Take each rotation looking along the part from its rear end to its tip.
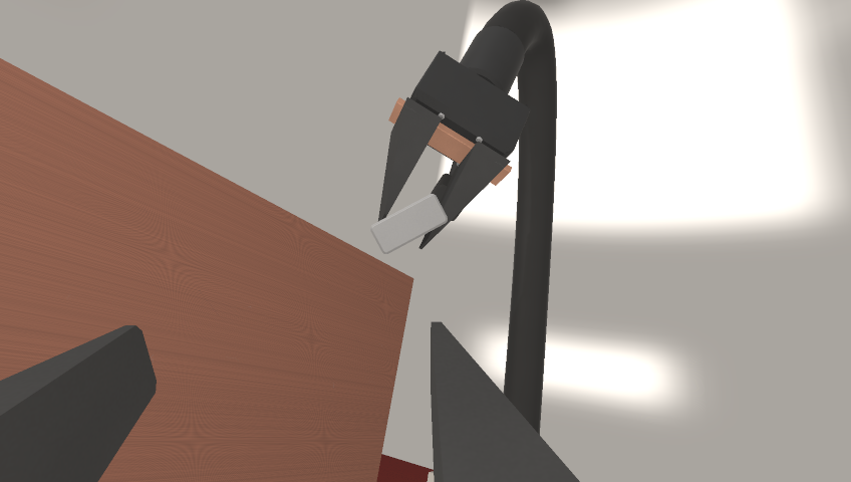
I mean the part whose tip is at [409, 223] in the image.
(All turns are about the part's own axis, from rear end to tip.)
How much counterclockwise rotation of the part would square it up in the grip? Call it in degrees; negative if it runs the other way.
-32
